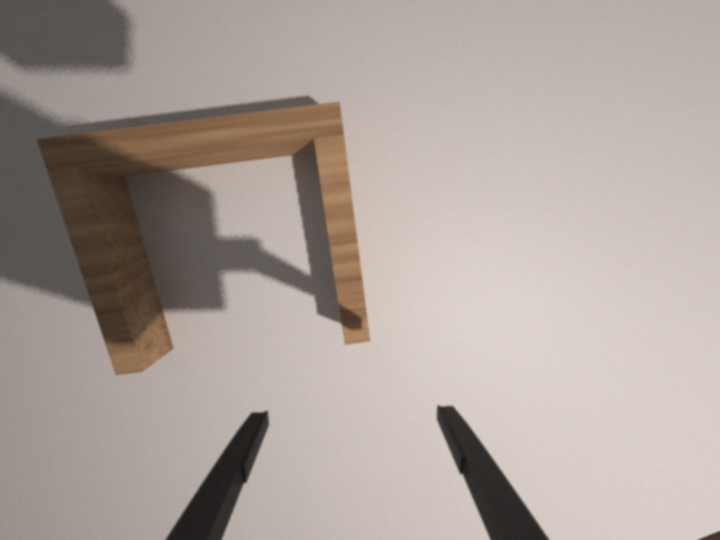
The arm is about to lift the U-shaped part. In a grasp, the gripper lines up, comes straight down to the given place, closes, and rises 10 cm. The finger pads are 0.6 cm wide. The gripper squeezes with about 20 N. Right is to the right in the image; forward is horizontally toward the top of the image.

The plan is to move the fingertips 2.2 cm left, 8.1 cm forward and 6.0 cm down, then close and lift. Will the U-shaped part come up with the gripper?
Yes
